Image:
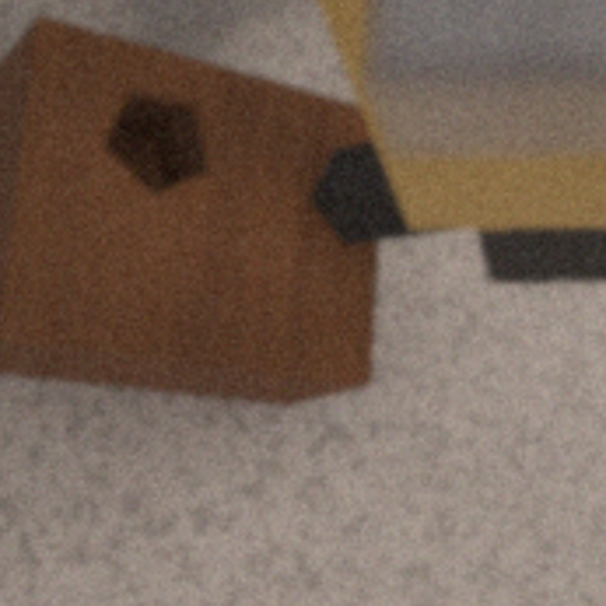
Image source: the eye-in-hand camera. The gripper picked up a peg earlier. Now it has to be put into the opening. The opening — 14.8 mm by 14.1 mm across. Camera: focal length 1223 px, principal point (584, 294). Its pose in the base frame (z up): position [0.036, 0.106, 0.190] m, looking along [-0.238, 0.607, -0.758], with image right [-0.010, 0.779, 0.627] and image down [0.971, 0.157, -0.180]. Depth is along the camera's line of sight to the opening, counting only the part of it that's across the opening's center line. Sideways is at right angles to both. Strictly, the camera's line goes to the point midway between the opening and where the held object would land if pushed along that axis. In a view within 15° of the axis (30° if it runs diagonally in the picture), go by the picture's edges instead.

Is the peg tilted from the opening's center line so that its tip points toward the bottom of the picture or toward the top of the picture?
Up
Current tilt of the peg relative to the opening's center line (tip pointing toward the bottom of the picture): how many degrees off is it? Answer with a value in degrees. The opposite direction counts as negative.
-8.7
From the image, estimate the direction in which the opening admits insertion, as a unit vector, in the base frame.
[0.00, 0.00, -1.00]
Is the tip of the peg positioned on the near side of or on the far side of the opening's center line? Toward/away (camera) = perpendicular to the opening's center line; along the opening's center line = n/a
Far side
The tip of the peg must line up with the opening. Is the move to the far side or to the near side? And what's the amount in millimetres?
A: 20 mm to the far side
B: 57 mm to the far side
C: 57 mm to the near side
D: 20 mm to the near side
D
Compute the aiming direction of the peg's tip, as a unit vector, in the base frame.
[-0.12, -0.09, -0.99]
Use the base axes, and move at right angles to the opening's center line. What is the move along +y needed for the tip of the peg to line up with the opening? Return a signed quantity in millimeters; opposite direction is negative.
-28
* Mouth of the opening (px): (161, 140)
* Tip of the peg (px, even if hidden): (350, 196)
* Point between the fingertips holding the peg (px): (588, 168)
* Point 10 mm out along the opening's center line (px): (189, 119)
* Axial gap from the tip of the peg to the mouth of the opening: 2 mm
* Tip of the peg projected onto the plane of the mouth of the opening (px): (343, 200)
